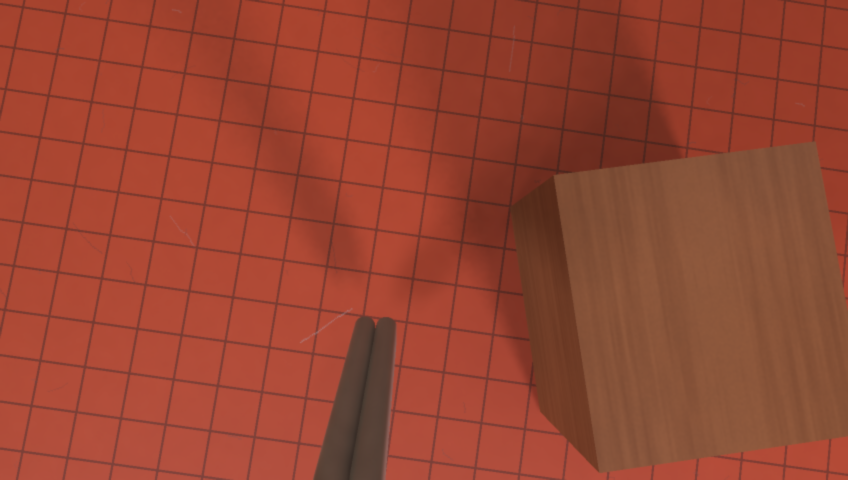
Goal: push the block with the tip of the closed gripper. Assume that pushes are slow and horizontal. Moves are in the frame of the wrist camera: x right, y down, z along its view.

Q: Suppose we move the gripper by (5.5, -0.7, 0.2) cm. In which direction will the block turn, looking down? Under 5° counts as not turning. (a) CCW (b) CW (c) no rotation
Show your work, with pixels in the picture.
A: The push goes from (376, 332) to (562, 307).
In the picture, it goes mostly right.
The center of mass is at (655, 298). Projected to the push's height, it's at (633, 296).
The push's line passes through the center of mass.
Pushing right, through the center of mass, slides it with almost no turn.
Answer: c
